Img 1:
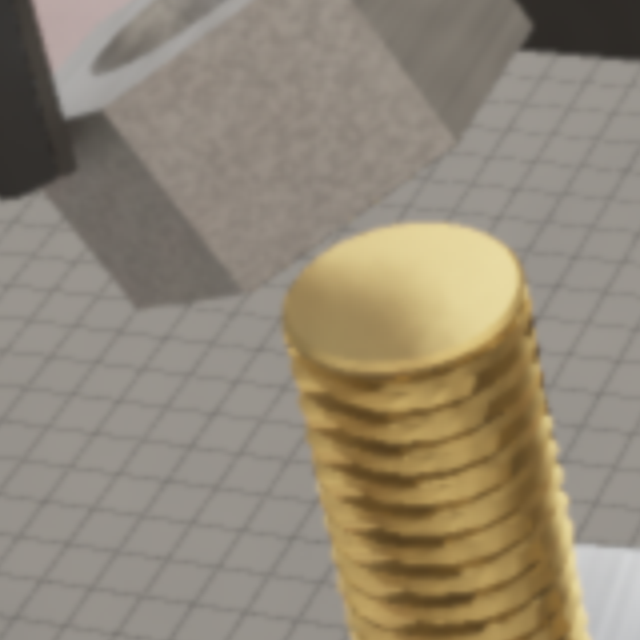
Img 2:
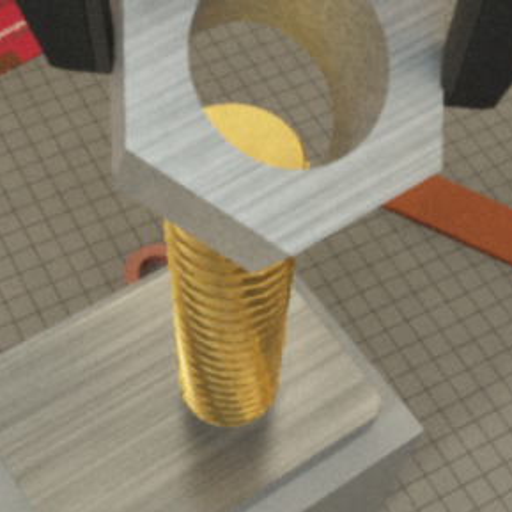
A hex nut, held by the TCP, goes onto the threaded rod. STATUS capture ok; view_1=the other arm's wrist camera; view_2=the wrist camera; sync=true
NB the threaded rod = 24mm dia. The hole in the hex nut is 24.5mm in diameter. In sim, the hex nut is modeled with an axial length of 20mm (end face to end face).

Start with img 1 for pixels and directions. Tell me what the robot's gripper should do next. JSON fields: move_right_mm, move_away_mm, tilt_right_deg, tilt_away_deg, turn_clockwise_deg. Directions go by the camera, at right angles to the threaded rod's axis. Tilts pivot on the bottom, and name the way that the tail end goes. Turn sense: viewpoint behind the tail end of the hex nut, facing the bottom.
{"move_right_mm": 3.8, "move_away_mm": -2.1, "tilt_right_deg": 25, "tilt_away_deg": -18, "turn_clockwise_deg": 0}
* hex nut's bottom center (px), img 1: (335, 170)
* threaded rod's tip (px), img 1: (402, 291)
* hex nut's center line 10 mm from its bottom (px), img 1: (270, 83)
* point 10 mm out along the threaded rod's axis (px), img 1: (385, 202)
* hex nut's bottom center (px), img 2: (250, 112)
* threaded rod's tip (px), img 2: (234, 157)
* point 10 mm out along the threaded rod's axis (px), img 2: (235, 108)
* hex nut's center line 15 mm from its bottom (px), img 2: (279, 76)
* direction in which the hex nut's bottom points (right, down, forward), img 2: [-0.27, -0.08, 0.96]
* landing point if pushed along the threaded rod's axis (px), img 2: (247, 176)
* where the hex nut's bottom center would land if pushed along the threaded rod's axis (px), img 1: (360, 286)
